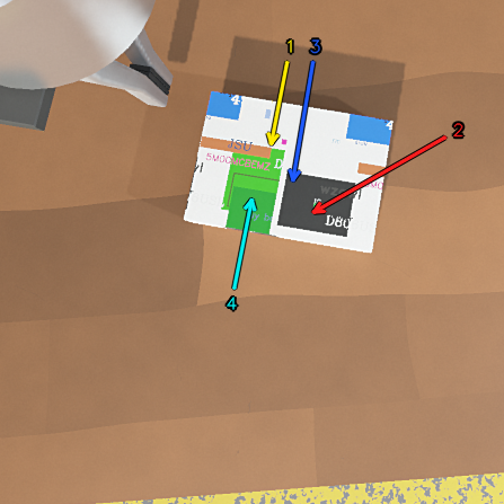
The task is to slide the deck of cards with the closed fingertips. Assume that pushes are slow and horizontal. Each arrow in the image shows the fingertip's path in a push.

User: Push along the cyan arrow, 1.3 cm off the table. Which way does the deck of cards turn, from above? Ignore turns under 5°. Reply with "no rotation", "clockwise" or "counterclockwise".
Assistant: clockwise

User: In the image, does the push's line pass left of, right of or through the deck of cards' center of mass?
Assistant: Left of it

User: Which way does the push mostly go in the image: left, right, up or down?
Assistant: up

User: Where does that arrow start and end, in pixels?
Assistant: From (234, 288) to (251, 200)
